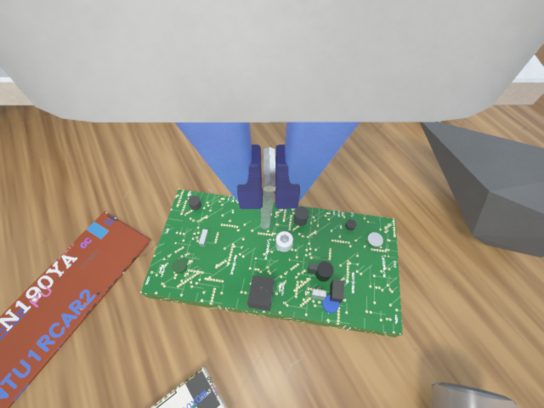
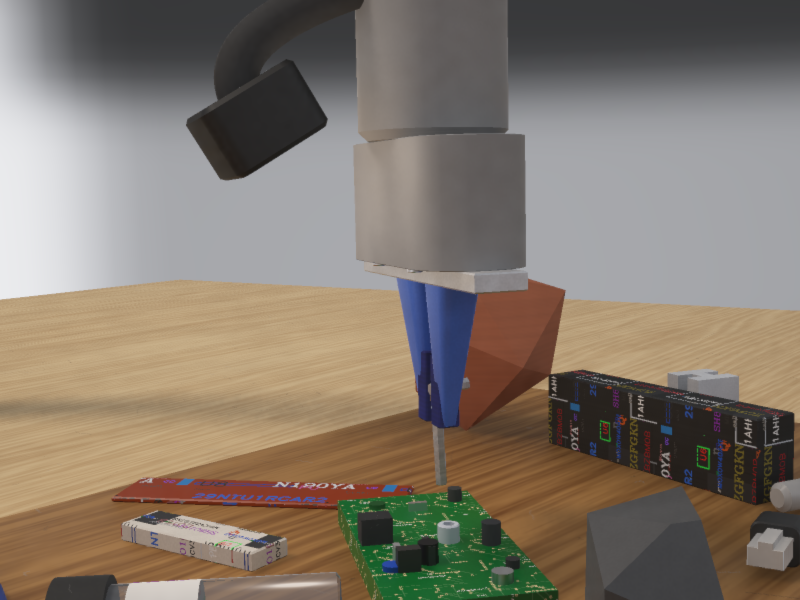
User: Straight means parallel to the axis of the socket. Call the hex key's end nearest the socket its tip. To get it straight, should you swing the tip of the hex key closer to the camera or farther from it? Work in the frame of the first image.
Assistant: closer
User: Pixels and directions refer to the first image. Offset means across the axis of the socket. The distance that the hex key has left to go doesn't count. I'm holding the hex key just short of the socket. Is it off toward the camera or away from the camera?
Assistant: It's off away from the camera.
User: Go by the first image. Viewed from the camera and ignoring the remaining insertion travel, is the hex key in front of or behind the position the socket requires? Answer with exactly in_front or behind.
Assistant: behind
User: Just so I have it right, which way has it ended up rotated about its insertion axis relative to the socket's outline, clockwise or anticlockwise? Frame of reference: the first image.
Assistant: Anticlockwise
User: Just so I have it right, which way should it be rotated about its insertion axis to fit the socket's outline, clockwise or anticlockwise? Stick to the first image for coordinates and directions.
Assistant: Clockwise
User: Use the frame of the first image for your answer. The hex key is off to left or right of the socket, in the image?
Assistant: Left
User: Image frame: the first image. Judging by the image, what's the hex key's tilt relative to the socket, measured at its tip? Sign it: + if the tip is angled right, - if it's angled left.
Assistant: -3°
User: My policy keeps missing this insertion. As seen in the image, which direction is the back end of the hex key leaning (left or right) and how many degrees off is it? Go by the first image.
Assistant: Right, 3 degrees
